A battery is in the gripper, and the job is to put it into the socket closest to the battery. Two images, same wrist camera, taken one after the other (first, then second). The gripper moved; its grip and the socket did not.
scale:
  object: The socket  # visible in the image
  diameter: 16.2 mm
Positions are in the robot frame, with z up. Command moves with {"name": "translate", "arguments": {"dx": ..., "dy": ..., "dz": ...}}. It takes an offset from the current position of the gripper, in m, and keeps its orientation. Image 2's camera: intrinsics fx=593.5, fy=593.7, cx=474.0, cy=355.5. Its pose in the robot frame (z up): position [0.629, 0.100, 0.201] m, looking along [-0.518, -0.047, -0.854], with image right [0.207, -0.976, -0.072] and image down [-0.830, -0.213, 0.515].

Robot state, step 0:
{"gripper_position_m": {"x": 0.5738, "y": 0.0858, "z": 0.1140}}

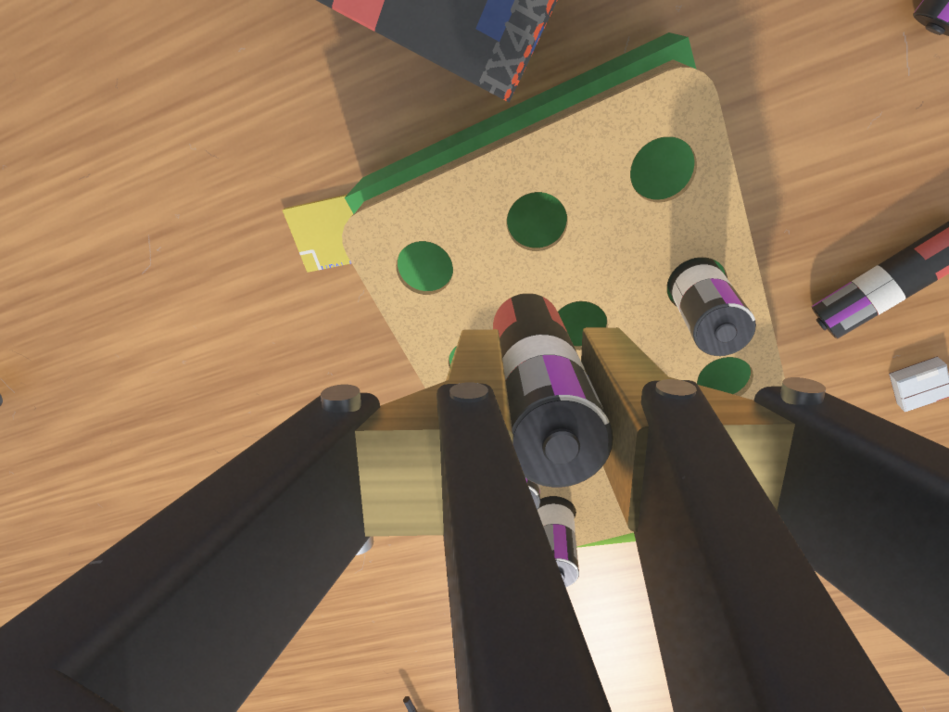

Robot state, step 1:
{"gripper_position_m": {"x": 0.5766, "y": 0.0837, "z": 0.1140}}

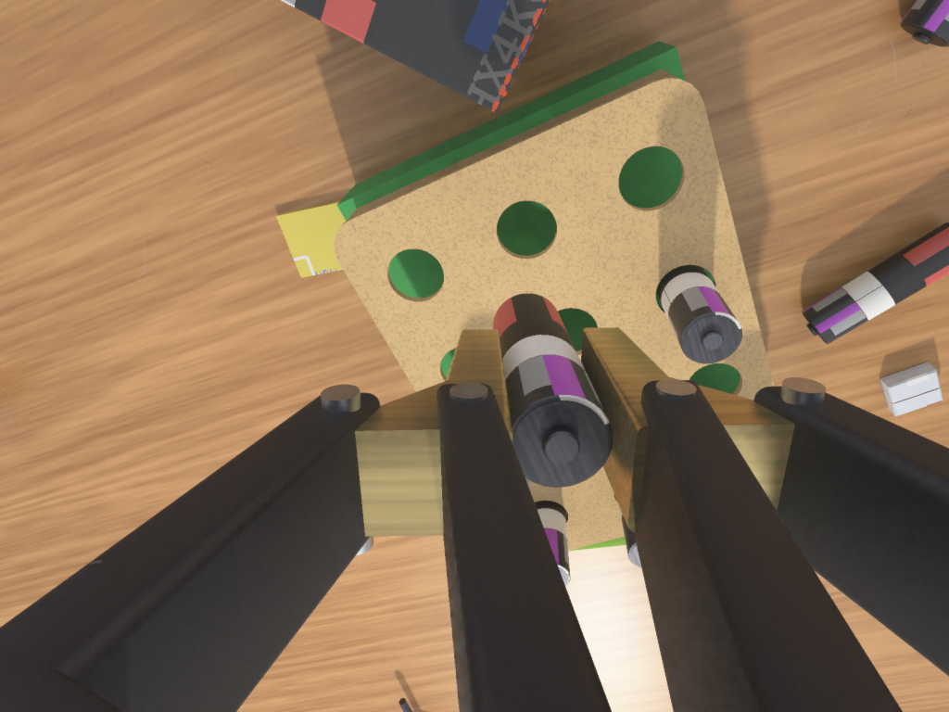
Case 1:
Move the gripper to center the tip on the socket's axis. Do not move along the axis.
{"name": "translate", "arguments": {"dx": 0.0061, "dy": 0.0014, "dz": 0.0000}}
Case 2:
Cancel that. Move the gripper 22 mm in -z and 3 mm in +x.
{"name": "translate", "arguments": {"dx": 0.0030, "dy": 0.0000, "dz": -0.0220}}
